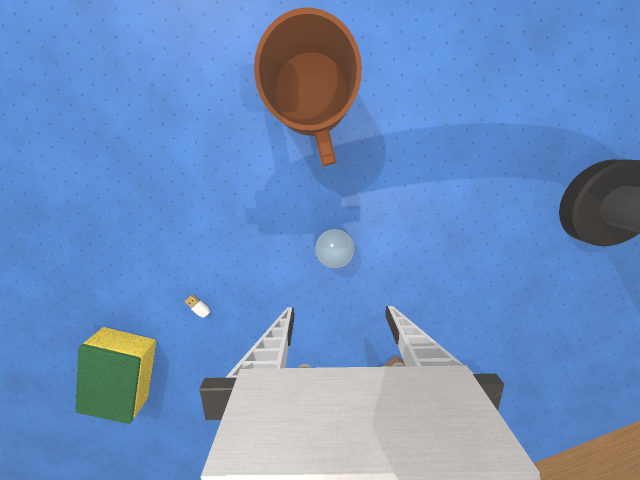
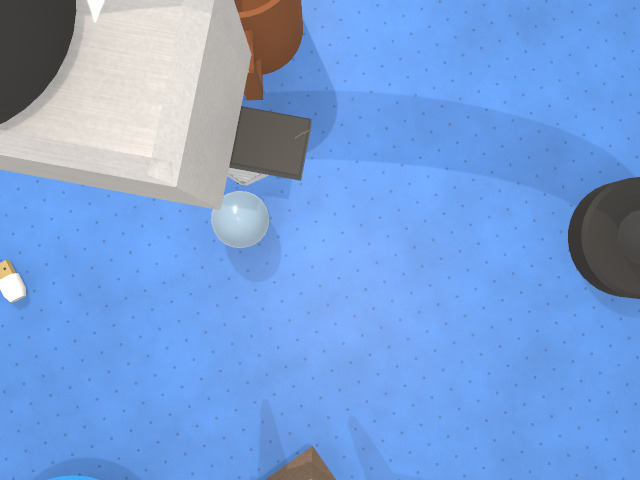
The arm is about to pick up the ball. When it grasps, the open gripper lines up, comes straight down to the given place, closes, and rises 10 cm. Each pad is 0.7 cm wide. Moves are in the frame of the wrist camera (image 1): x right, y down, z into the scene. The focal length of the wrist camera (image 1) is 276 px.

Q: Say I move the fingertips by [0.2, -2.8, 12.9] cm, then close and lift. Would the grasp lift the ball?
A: Yes
